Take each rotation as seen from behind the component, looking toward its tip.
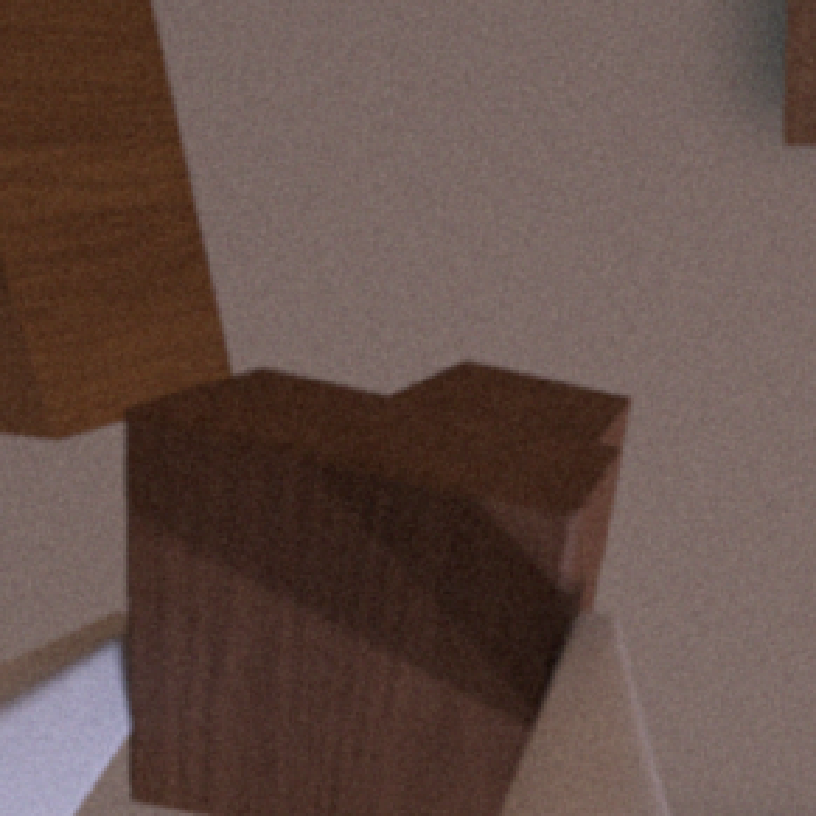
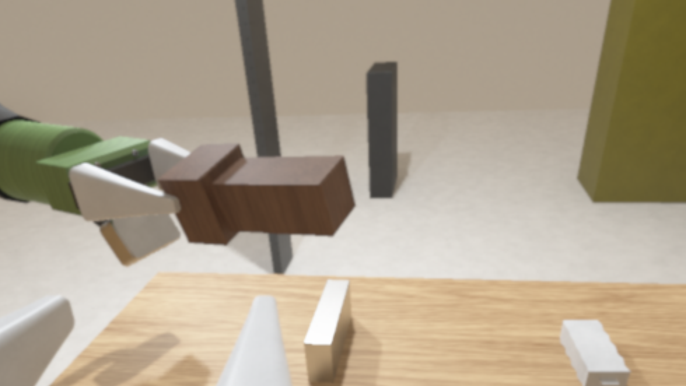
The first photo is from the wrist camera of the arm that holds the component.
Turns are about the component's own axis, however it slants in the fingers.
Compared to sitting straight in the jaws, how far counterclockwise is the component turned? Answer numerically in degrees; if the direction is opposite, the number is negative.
-12

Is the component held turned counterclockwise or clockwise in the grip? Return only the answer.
clockwise

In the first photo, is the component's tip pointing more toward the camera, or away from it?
away
